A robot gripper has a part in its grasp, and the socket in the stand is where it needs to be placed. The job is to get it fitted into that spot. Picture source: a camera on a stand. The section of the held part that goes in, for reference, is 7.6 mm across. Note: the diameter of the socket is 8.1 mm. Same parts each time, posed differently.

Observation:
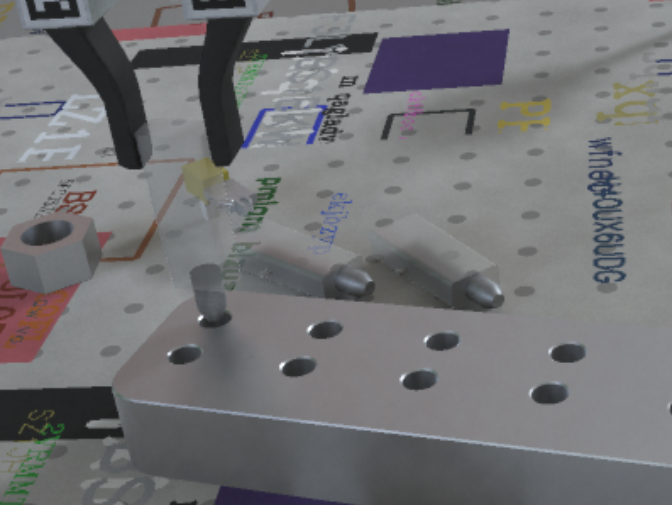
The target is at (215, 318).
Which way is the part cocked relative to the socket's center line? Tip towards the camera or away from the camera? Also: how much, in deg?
0°
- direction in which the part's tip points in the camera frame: [0.12, 0.87, 0.48]
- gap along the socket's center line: 0.5 mm

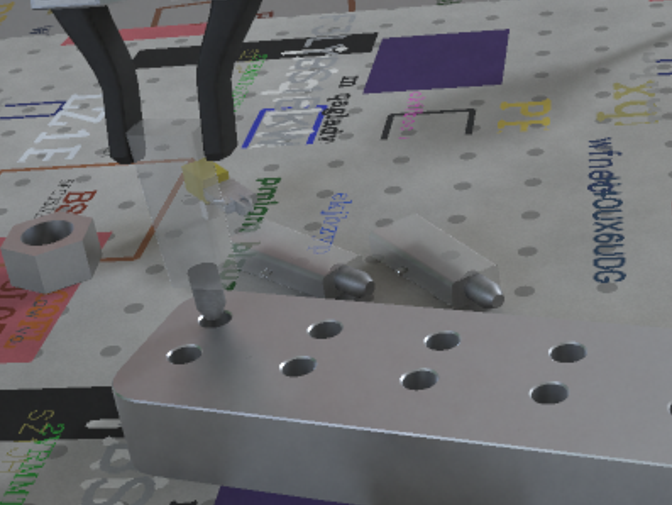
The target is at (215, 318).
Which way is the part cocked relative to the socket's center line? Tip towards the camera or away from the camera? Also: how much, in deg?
towards, 1°
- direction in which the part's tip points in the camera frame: [0.16, 0.87, 0.47]
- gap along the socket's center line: 0.9 mm

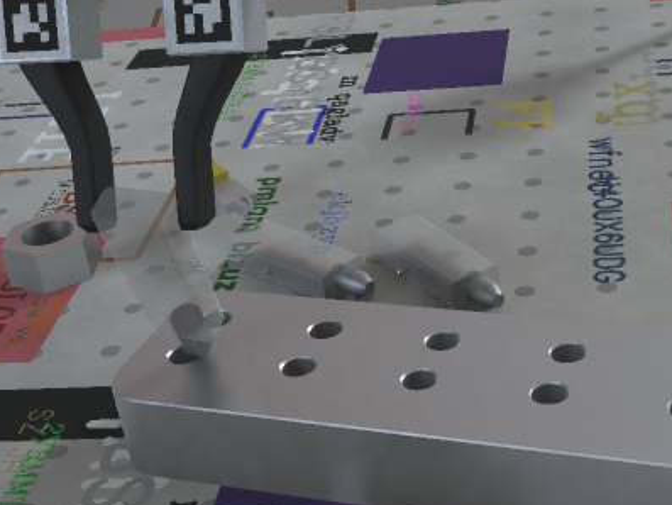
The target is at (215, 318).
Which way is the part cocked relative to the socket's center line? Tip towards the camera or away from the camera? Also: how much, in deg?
away, 19°
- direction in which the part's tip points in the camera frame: [0.17, 0.64, 0.75]
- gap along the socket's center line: 0.9 mm

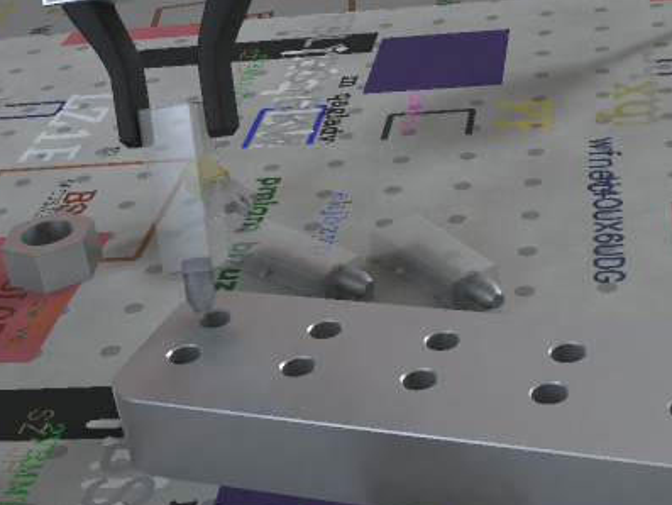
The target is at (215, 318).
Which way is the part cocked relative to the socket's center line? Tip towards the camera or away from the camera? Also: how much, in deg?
towards, 23°
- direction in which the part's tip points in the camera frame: [0.13, 0.99, 0.09]
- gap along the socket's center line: 1.3 mm

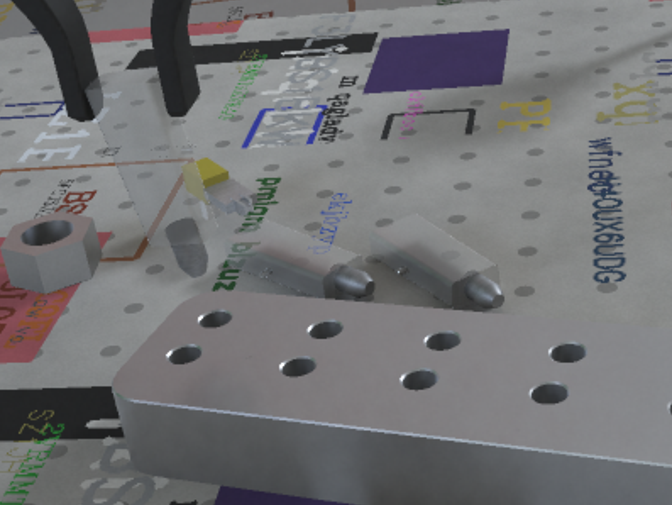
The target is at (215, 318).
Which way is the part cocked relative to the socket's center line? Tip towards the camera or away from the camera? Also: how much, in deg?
towards, 3°
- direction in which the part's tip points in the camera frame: [0.26, 0.85, 0.45]
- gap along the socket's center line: 16.3 mm

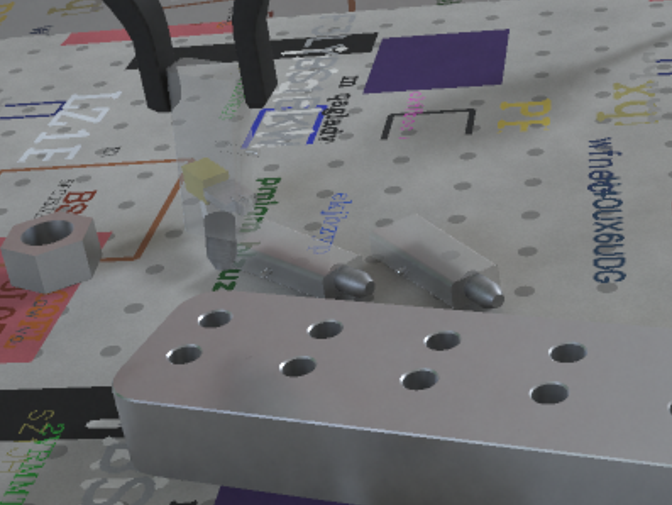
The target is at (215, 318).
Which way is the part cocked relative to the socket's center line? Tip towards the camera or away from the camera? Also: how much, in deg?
away, 3°
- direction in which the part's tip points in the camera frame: [0.00, 0.87, 0.50]
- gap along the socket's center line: 15.0 mm

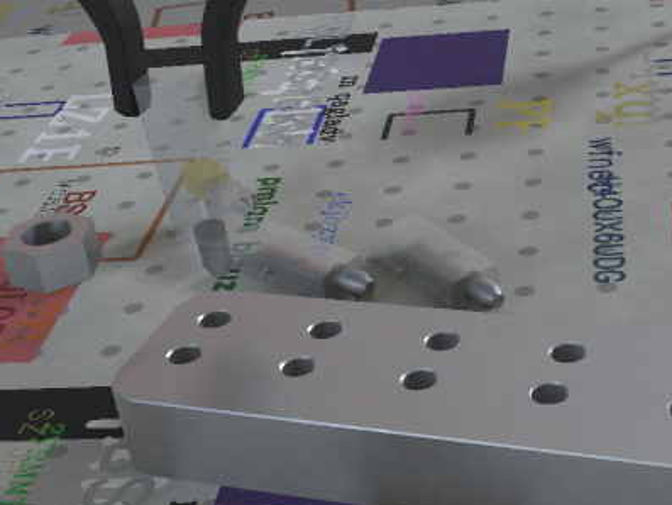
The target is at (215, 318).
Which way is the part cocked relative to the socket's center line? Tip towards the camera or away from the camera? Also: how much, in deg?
towards, 1°
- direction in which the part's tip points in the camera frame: [0.16, 0.87, 0.47]
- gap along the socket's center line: 12.1 mm

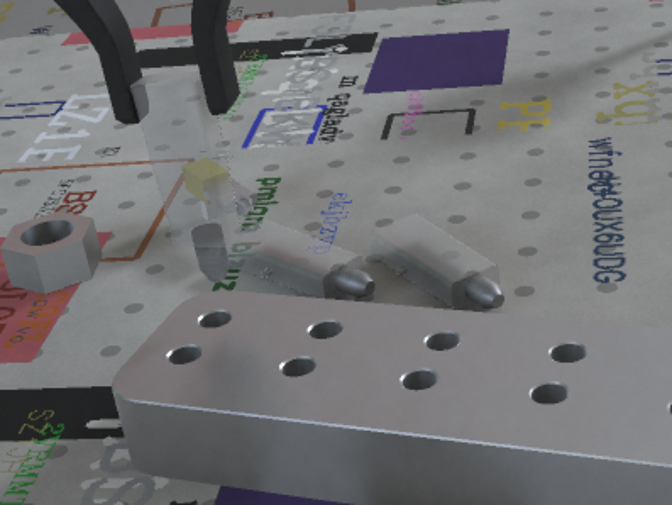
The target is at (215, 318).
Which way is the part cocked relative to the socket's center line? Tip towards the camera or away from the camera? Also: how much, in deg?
towards, 5°
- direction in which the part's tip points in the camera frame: [0.16, 0.90, 0.40]
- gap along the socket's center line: 10.6 mm
